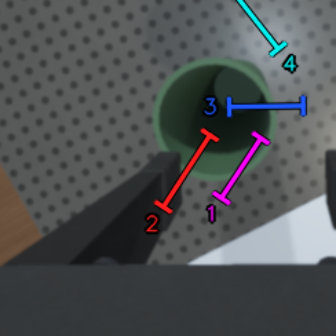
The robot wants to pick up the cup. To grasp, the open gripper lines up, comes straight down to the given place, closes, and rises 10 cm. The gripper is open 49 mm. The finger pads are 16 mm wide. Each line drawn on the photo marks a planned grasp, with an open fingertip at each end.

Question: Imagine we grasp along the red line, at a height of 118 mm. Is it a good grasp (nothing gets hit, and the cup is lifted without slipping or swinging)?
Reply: No.
